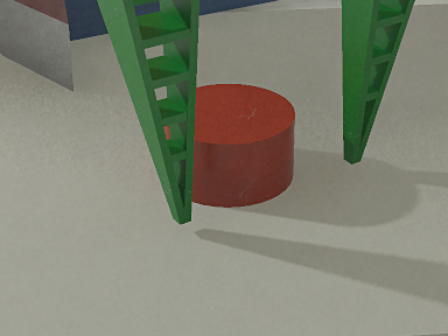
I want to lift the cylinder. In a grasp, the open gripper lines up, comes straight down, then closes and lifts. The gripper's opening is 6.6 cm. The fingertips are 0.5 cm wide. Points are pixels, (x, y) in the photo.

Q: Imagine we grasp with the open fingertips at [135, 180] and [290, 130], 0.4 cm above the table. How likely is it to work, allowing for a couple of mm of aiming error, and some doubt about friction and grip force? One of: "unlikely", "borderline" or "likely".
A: likely
